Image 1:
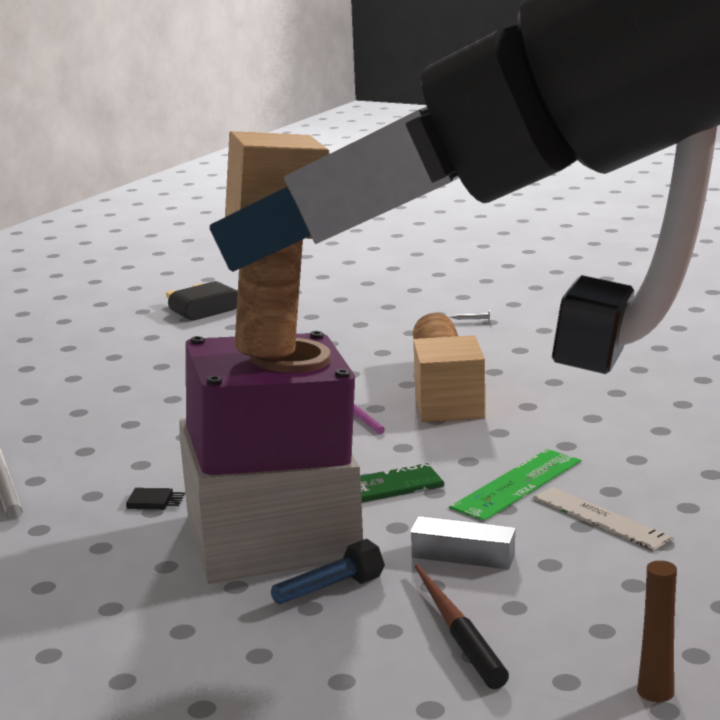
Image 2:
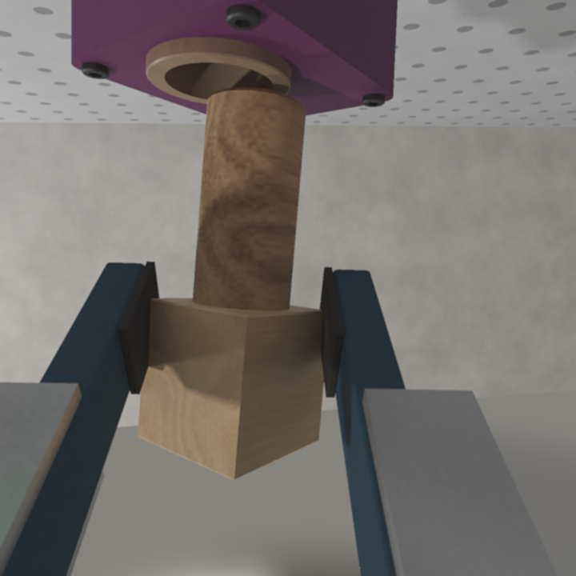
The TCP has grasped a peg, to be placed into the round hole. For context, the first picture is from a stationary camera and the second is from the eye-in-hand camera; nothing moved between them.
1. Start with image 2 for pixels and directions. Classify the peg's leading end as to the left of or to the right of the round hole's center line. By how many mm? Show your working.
Tip at [257, 104], round hole at [219, 84]
Gap along the axis ≈ 2.0 mm
Pushed straight in, it lands at [257, 96]
Its miss has a component of 38.0 px to the right
Scale that way ≈ 3.82 px/mm
Offset = 38.0 / 3.82 = 9.9 mm
Answer: Right, 9.9 mm

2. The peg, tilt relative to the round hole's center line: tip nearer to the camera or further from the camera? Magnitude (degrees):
Further, 1°

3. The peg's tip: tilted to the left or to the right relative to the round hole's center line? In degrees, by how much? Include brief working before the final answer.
Tip at [257, 104]
50 mm back along its center line: [243, 286]
If it were straight, that would be at [252, 286]
The difference has a component of 9.6 px to the left
At about 3.59 px/mm, that's 9.6 / 3.59 = 2.7 mm
Its rear end leans asin(2.7 / 50) = 3° that way, so its tip points to the right
Answer: Right, 3°

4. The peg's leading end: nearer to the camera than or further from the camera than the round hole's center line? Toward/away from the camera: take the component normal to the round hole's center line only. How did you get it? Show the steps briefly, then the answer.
Image 2: tip at [257, 104], round hole at [219, 84]
Image 1: tip at [264, 349], round hole at [290, 350]
Let g be the gap along the axis, d the offset away from image 2's camera, and s the offset to the right in image 2
s ≈ 10.0 mm
In image 2 it looks 4.2 mm out along the axis: 0.95 g + 0.32 d - 0.01 s = 4.2
In image 1 it looks -11.6 mm across the axis (right is positive): -0.86 d - 0.51 s = -11.6
Solving: g = 2.0 mm, d = 7.6 mm
Answer: Further
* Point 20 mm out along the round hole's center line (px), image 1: [291, 308]
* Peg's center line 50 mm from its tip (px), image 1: [271, 240]
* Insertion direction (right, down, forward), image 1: [-0.04, 0.94, 0.35]
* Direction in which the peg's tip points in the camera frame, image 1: [-0.08, 0.95, 0.31]
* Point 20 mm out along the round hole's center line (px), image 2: [218, 163]
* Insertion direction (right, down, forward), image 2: [0.03, -1.00, -0.07]
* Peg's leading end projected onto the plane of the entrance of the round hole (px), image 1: [264, 353]
